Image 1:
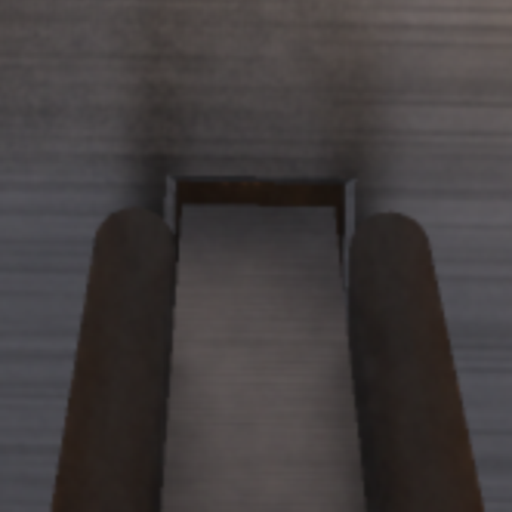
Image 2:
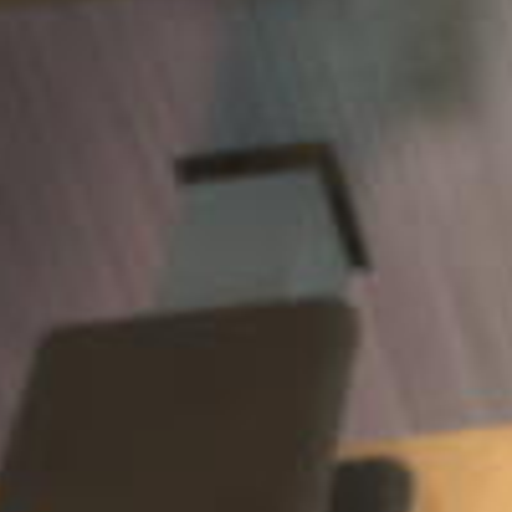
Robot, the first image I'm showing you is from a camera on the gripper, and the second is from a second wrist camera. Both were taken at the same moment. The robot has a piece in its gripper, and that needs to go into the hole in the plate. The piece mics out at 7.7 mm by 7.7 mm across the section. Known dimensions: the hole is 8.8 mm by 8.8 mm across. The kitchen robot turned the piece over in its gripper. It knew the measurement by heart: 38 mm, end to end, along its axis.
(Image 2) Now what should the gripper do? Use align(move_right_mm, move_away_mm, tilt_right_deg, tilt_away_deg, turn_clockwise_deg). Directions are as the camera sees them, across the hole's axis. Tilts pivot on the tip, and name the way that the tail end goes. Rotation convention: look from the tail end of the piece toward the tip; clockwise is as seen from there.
align(0.1, 0.1, 0, 0, 0)
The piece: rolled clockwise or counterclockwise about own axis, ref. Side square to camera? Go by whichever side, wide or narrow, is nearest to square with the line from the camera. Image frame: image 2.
counterclockwise
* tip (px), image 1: (256, 278)
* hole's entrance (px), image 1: (258, 267)
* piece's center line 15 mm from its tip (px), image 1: (258, 392)
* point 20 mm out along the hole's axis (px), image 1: (261, 421)
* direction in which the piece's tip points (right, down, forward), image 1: [0.00, -0.16, 0.99]
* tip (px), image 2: (269, 230)
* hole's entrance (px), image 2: (274, 214)
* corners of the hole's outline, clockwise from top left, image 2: (179, 162), (327, 145), (367, 264), (224, 281)
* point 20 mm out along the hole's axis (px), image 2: (218, 441)
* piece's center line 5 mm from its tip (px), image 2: (256, 283)
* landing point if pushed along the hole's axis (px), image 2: (274, 212)
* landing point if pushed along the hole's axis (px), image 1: (256, 267)
